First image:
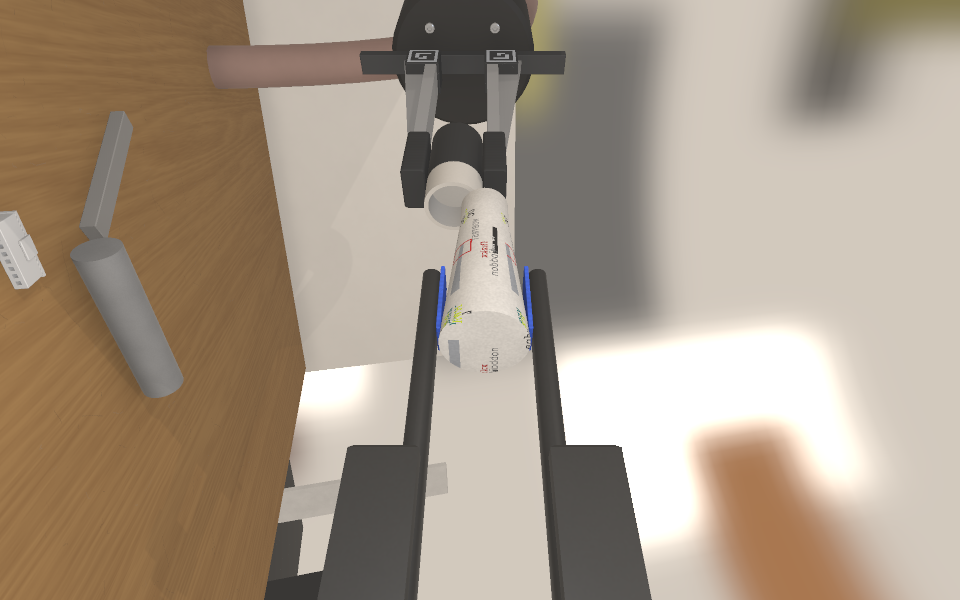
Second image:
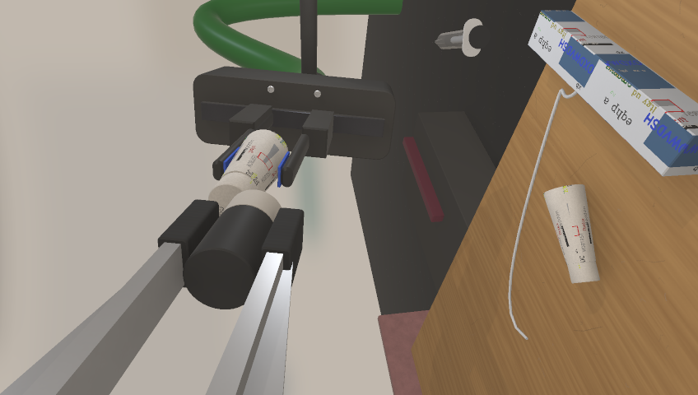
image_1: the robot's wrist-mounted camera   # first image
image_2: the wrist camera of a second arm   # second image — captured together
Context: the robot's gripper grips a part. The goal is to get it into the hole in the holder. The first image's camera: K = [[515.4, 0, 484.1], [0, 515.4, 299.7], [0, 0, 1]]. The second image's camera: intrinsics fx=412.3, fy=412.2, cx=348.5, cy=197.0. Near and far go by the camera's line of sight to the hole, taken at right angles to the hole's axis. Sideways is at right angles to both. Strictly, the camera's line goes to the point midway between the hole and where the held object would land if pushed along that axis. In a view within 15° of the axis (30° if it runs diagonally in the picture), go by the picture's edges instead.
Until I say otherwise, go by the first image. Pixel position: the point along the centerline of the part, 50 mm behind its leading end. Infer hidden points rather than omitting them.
(484, 307)
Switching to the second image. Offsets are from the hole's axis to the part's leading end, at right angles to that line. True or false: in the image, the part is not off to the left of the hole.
False
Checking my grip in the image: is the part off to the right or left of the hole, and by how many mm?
Left, 11 mm
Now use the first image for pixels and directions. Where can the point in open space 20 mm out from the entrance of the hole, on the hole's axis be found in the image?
(451, 242)
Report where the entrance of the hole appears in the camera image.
(453, 207)
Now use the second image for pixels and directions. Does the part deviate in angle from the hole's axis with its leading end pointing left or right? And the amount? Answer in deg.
0°
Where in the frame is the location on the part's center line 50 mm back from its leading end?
(259, 162)
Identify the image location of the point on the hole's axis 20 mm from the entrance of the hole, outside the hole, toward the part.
(267, 195)
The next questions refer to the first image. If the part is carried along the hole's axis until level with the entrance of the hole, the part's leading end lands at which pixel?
(484, 201)
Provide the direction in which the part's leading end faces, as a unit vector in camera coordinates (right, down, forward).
[0.00, -0.73, 0.69]
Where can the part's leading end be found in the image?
(484, 206)
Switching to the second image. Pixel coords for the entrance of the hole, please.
(255, 215)
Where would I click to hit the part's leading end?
(228, 203)
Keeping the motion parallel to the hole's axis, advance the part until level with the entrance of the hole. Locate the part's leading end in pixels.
(226, 206)
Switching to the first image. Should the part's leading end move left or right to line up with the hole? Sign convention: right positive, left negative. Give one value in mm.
-11
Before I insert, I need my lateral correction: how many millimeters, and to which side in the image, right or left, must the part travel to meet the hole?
11 mm, left
